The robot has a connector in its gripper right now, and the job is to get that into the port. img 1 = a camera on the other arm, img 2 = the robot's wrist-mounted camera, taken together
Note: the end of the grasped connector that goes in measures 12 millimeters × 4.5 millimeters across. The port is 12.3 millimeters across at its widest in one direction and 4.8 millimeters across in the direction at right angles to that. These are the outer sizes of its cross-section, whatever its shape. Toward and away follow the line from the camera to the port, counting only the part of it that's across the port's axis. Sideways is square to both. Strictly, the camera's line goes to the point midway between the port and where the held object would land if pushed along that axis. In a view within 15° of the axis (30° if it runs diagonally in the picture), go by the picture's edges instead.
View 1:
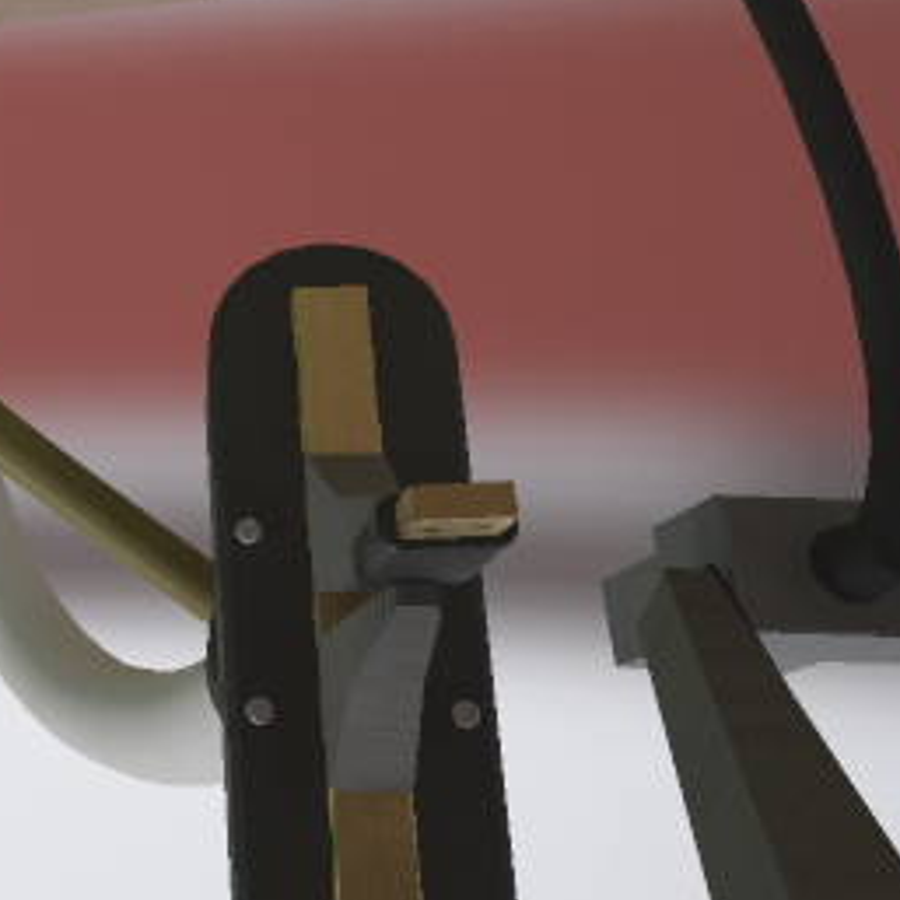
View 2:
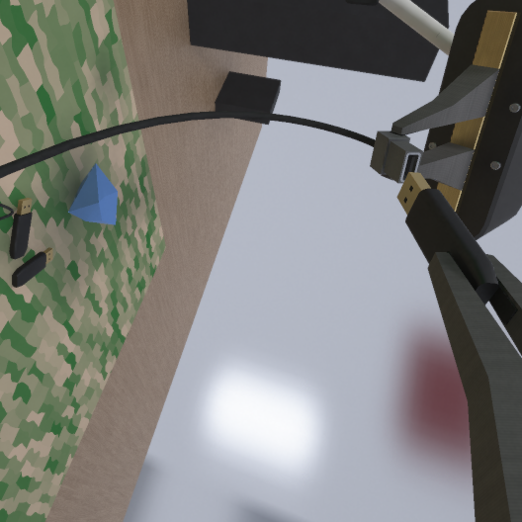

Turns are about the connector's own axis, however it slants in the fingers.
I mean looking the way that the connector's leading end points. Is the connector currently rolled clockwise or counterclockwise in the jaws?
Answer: Clockwise
